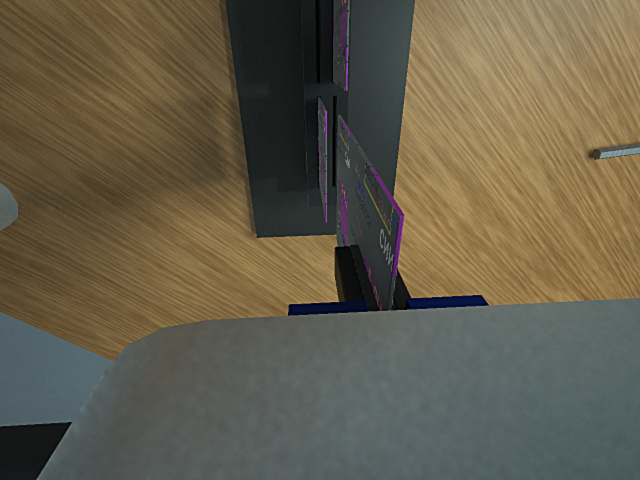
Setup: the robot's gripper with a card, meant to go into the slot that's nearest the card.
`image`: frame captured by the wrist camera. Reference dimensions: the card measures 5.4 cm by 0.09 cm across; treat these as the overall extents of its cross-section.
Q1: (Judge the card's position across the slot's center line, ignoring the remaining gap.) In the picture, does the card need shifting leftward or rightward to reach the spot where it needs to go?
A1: It needs shifting rightward.
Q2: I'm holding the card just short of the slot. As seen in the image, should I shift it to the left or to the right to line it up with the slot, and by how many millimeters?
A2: To the right, 5.0 mm
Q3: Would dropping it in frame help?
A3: Yes
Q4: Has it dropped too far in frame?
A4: No
